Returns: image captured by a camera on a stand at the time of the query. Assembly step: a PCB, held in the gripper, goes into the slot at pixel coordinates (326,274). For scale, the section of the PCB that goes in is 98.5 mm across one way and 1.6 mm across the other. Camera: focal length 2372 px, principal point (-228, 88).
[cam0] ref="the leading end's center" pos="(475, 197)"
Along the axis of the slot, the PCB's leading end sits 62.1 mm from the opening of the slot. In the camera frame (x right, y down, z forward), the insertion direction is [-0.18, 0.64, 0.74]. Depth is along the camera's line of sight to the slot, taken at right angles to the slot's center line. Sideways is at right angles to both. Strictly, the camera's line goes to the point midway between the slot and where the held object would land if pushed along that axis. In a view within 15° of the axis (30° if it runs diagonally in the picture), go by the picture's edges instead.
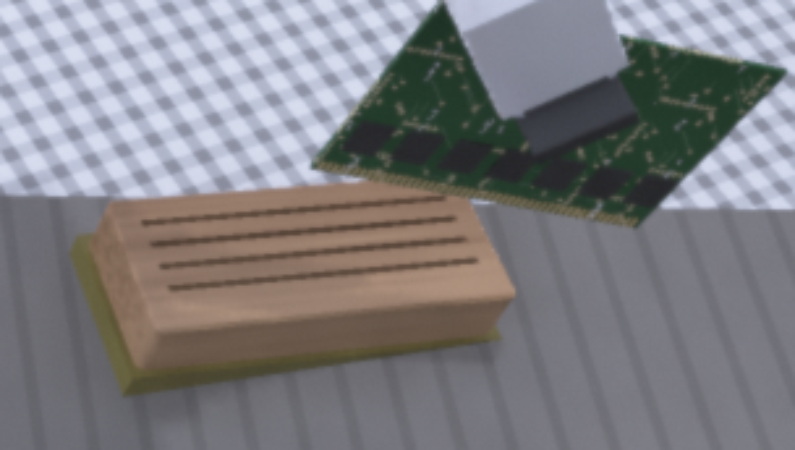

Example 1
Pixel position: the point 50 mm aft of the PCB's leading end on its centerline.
(583, 75)
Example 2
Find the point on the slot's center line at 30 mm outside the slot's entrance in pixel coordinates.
(365, 210)
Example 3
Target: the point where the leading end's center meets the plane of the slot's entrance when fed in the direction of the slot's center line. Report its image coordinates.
(387, 333)
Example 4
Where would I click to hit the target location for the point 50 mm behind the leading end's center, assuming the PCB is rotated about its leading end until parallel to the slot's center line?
(557, 73)
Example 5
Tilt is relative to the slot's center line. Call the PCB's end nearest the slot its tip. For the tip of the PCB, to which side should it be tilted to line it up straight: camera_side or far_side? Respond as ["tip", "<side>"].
["tip", "far_side"]
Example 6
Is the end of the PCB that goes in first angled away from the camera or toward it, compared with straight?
toward
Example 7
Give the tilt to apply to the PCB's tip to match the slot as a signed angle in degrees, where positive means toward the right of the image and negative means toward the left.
+6°
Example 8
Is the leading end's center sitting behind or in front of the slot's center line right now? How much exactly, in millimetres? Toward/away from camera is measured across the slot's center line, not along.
In front, 7 mm
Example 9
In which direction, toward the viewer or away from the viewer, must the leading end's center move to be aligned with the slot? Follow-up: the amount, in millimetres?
Away, 7 mm
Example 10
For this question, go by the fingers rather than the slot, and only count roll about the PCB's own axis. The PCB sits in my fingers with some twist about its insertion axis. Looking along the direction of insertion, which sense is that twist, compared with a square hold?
Clockwise
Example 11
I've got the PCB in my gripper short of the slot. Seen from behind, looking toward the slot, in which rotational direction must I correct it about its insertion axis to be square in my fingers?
Counter-clockwise
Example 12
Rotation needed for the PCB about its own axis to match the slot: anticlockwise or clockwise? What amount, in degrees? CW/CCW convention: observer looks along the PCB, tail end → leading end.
Anticlockwise, 10°
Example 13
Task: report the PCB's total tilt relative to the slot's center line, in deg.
9°
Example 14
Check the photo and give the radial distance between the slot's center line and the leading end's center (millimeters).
24 mm
